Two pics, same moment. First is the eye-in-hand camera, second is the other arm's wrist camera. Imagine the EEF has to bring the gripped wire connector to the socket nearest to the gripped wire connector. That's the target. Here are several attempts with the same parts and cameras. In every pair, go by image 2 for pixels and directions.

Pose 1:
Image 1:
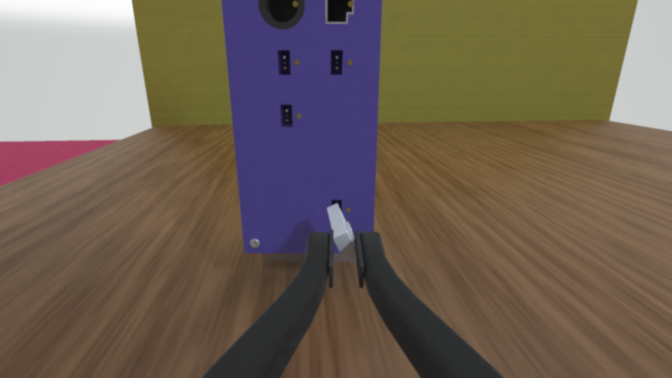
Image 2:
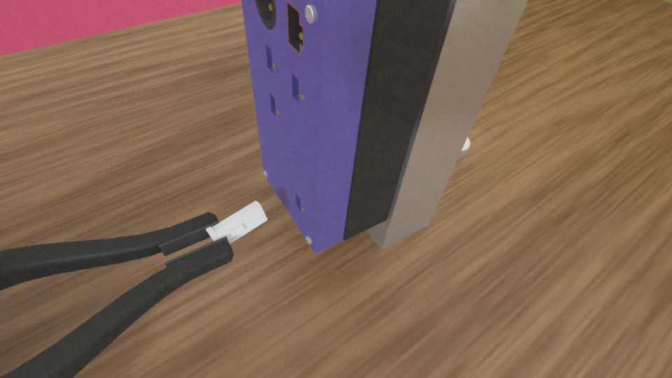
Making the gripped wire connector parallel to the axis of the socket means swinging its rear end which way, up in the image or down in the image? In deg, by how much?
Up, 9 degrees

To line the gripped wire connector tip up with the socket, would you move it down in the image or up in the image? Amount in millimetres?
Down, 3.1 mm

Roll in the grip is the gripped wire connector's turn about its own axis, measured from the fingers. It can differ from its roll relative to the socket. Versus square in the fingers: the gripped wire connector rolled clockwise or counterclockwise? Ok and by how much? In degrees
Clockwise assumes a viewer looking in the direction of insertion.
Counterclockwise, 23 degrees

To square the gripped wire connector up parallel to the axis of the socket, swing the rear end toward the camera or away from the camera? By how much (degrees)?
0 degrees
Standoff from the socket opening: 17.7 mm

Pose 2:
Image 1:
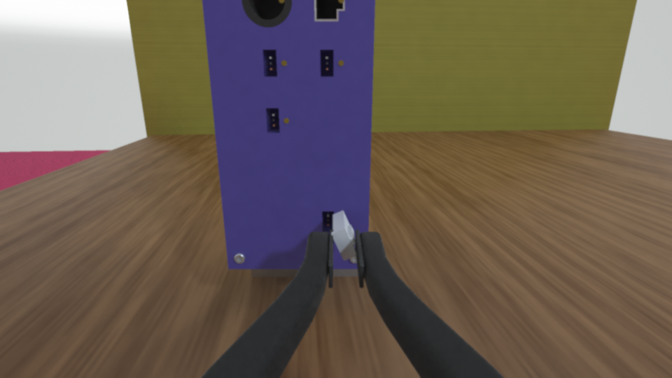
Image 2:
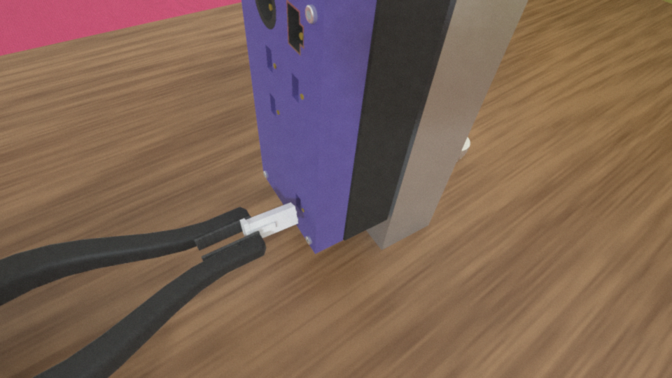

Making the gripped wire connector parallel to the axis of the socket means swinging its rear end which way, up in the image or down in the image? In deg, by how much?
Down, 2 degrees

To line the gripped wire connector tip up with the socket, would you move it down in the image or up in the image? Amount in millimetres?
Up, 3.8 mm

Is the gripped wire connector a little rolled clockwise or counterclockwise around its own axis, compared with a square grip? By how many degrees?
Counterclockwise, 24 degrees

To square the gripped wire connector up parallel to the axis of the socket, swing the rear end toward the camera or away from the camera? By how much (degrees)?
Away, 3 degrees
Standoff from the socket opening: 4.7 mm

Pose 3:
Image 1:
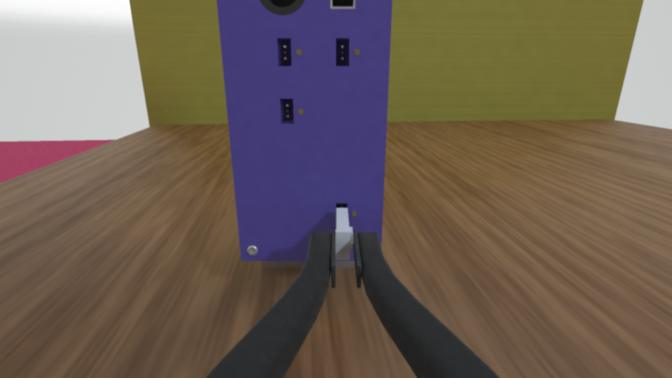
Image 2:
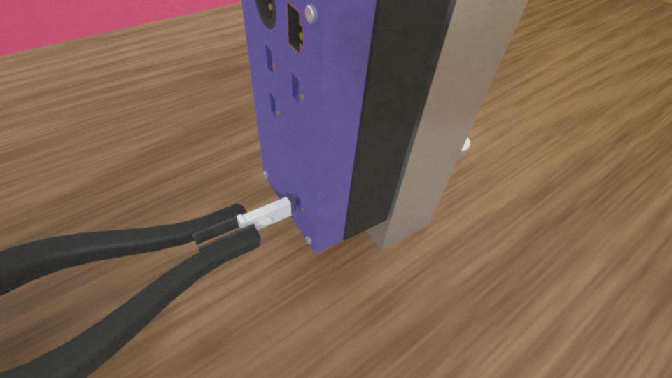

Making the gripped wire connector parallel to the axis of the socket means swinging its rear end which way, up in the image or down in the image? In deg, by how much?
0 degrees

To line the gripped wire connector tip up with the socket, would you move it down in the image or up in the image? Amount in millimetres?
0.0 mm

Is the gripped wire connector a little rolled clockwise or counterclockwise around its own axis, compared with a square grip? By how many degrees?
0 degrees

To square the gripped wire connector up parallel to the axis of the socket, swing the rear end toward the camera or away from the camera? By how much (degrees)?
0 degrees
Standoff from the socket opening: 4.5 mm

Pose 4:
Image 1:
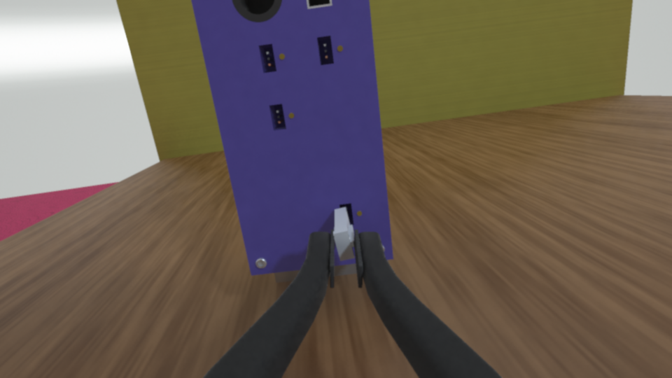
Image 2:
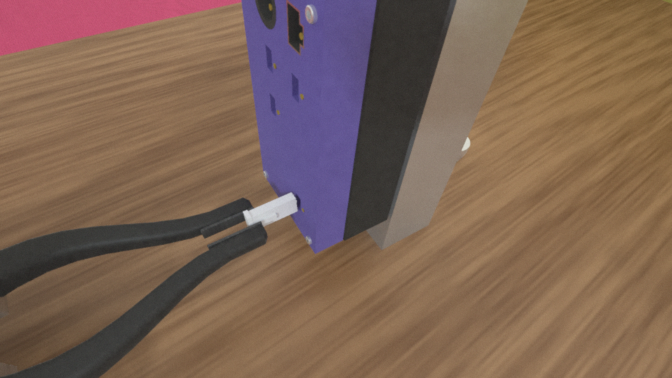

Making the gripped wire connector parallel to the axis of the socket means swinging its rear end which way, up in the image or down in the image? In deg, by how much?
Up, 1 degree

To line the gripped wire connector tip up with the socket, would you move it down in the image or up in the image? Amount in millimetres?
Down, 0.9 mm

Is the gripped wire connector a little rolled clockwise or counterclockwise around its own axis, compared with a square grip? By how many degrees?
Counterclockwise, 13 degrees

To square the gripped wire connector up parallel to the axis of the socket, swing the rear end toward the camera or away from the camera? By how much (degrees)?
Toward, 2 degrees
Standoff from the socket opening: 0.8 mm
